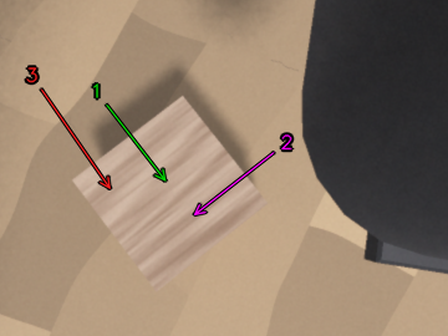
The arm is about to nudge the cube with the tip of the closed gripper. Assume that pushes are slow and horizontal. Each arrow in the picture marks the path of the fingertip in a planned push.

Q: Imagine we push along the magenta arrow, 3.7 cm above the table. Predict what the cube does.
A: It slides, and turns clockwise by about 45° (seen from above).
